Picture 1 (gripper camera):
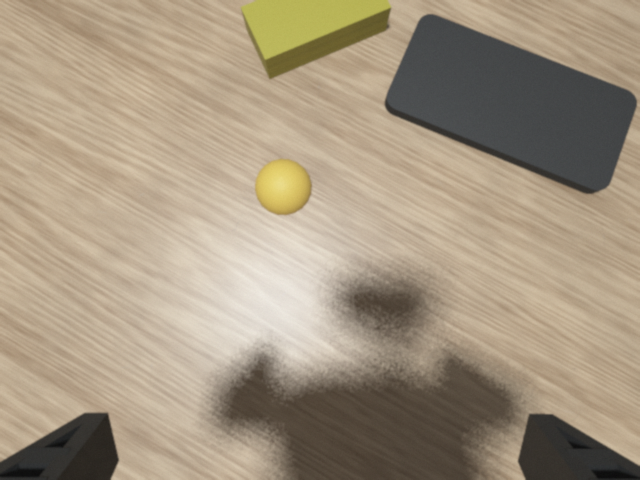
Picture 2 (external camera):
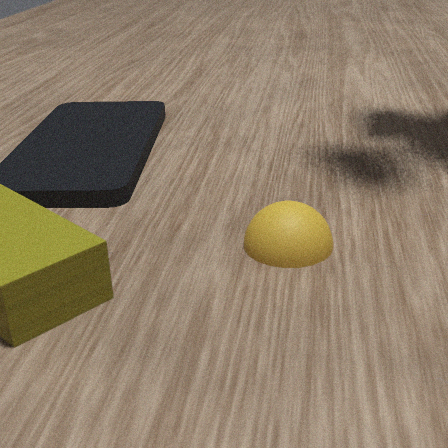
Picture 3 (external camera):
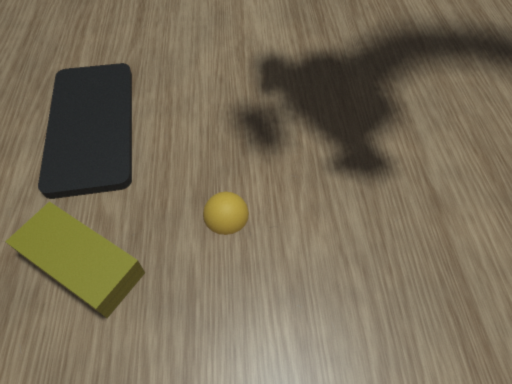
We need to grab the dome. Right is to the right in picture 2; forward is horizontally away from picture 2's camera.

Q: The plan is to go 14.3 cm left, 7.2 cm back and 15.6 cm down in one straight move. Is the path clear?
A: Yes
